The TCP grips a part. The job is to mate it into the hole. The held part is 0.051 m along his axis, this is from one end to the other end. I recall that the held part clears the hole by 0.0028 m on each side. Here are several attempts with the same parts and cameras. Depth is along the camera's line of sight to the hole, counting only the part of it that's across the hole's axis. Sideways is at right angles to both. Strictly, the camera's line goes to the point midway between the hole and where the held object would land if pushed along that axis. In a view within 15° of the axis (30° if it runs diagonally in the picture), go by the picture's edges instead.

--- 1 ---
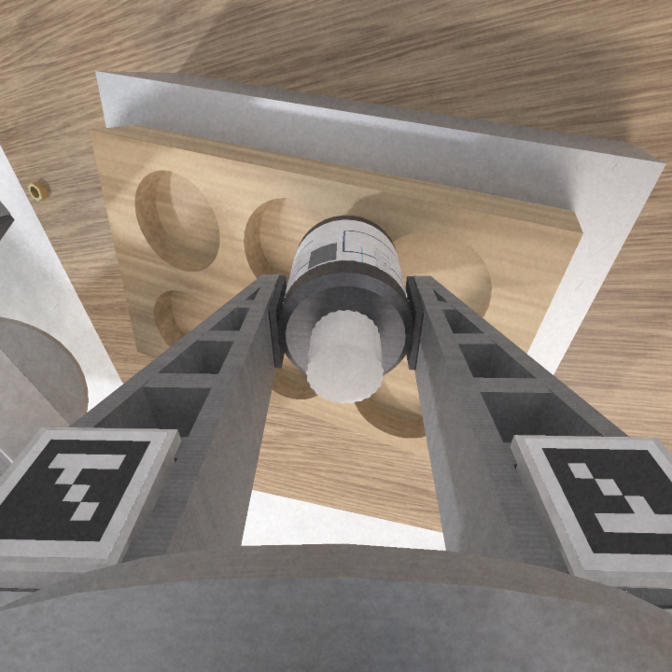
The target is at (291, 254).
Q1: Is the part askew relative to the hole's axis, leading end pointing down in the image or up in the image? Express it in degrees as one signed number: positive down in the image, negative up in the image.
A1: -15
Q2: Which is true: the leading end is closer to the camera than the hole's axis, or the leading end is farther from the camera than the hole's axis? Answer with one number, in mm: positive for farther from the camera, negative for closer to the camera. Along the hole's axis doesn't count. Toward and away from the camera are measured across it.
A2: -16.0
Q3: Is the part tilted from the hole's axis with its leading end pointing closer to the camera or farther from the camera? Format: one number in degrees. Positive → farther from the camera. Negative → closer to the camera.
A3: 13

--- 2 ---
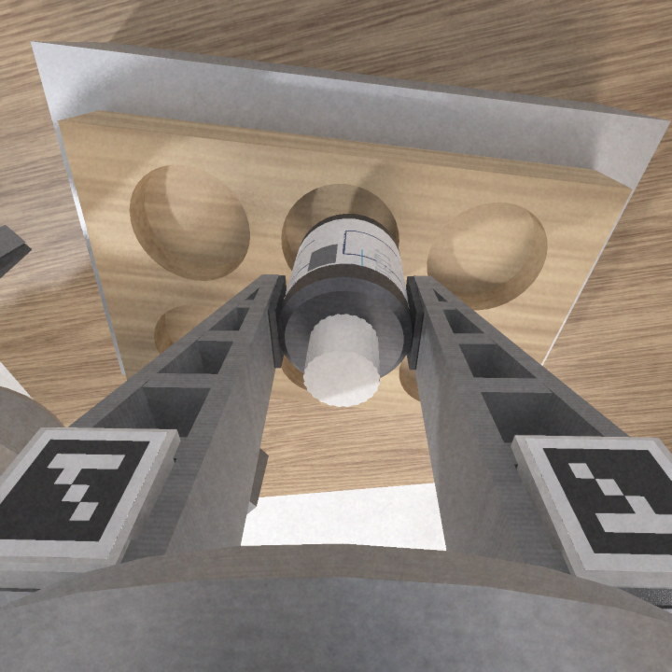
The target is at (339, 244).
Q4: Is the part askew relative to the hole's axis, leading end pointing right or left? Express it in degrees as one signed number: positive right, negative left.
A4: 1
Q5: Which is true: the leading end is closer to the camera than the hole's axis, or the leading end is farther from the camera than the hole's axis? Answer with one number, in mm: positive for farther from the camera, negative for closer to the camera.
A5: 2.7
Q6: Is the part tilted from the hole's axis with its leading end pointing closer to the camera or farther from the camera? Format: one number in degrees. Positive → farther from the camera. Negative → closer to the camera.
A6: -1

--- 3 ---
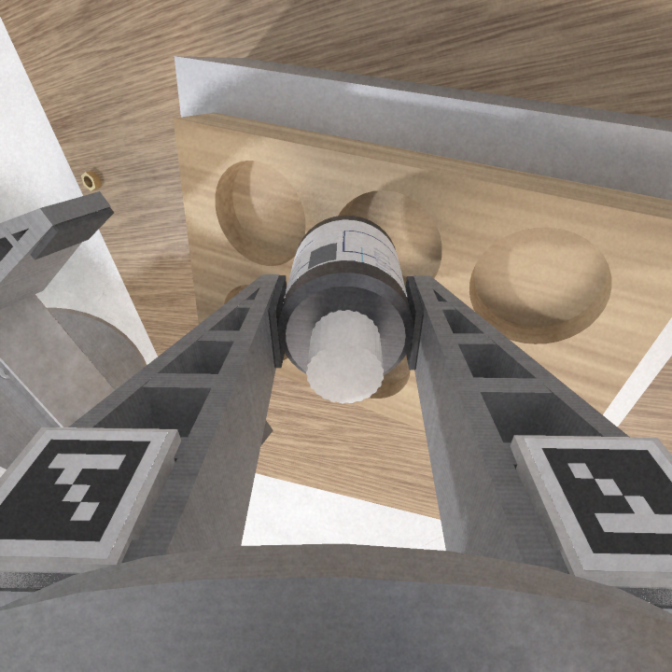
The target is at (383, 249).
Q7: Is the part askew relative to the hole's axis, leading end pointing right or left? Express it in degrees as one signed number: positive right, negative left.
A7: -22
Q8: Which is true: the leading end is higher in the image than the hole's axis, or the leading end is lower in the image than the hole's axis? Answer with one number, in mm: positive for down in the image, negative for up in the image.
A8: 1.3
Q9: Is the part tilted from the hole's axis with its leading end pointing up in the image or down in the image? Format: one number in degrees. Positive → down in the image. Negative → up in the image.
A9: -1

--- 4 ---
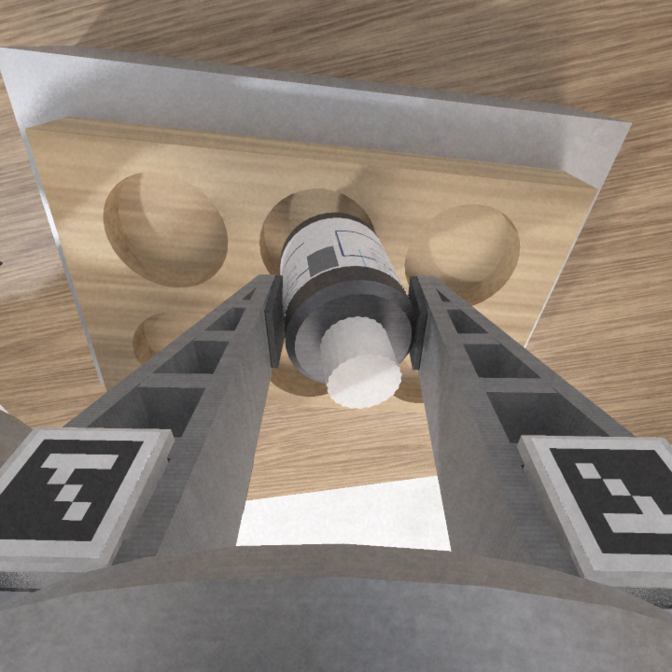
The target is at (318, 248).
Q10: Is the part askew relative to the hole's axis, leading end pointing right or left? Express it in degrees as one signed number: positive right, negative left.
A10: -7
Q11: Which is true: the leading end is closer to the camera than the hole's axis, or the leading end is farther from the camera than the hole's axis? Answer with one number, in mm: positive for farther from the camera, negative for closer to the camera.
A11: 0.8
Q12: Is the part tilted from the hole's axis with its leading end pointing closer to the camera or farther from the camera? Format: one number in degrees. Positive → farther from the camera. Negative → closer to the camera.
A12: -3

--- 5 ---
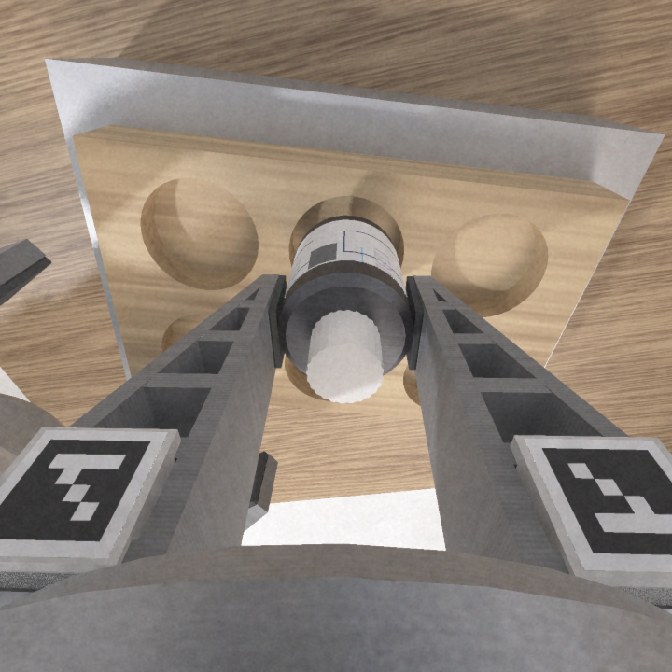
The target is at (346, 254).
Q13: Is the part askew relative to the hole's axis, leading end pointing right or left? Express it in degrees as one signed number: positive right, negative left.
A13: 0
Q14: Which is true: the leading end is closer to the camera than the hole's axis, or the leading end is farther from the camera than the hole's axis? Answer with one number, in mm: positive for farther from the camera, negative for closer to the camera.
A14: 0.0
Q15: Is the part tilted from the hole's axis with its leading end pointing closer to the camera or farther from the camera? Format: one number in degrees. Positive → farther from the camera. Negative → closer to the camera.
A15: 0

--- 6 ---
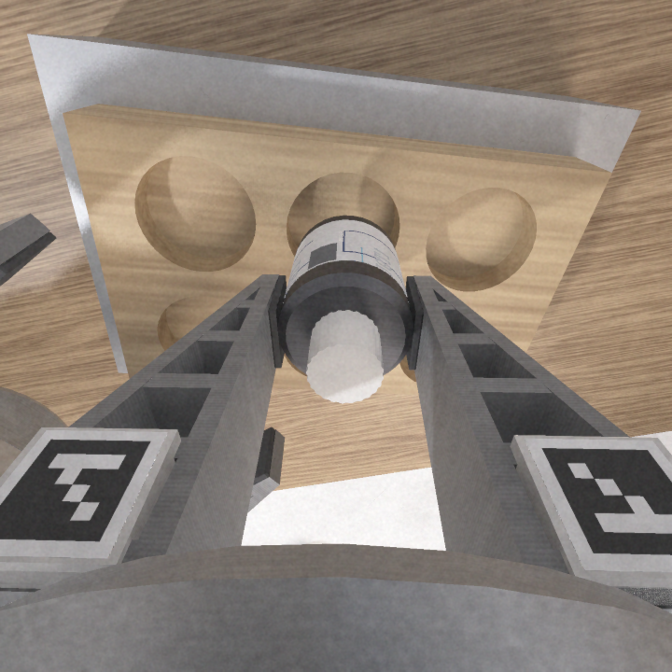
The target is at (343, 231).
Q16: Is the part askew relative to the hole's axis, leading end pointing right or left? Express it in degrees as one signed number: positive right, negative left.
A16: 4
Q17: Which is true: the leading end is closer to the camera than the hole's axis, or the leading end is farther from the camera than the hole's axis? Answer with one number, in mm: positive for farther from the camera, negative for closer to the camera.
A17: 5.0
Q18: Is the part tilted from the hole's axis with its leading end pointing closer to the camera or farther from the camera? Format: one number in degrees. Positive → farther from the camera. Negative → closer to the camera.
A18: 1

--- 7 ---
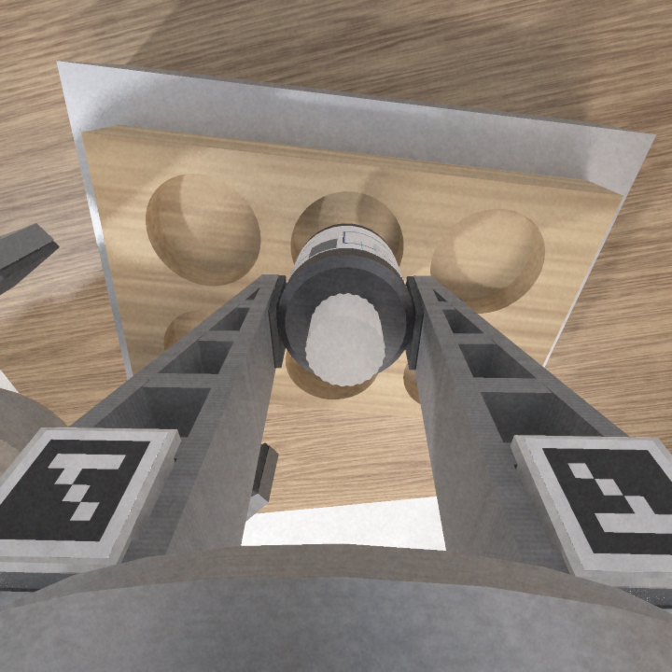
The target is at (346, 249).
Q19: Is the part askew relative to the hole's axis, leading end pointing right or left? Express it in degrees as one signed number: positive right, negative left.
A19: 0
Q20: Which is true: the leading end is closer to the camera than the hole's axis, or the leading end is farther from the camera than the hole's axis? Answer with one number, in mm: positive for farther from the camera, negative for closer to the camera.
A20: 3.8
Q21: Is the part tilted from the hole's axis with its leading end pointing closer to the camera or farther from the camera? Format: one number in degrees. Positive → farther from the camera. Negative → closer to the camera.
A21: 7

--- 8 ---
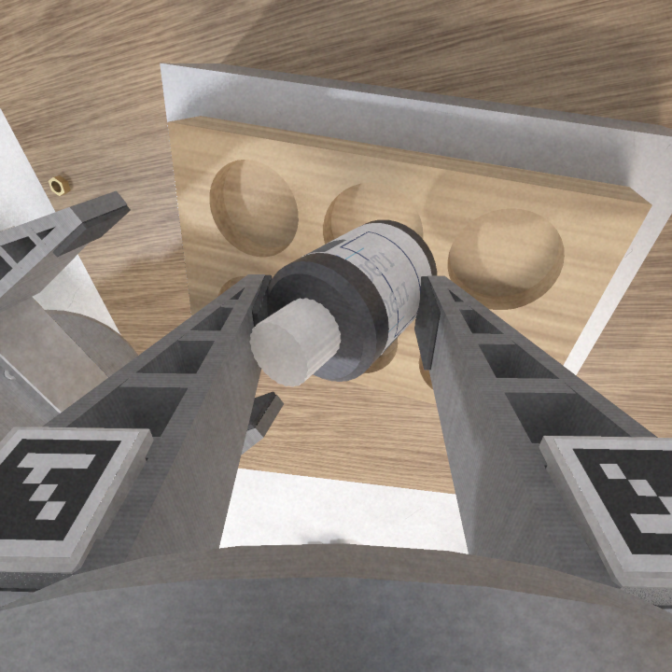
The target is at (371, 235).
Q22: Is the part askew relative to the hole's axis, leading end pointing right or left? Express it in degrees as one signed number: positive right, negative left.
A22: 15
